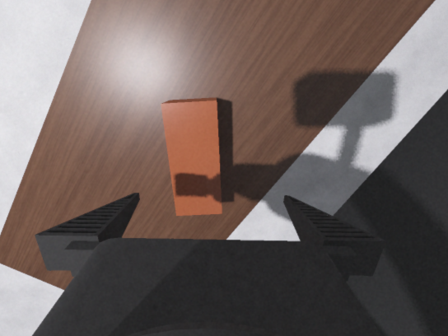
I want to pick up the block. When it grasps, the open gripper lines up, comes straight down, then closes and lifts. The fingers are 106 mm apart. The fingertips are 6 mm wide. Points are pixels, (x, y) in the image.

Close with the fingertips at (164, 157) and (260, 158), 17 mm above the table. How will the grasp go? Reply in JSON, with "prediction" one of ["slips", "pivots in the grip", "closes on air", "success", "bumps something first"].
{"prediction": "success"}
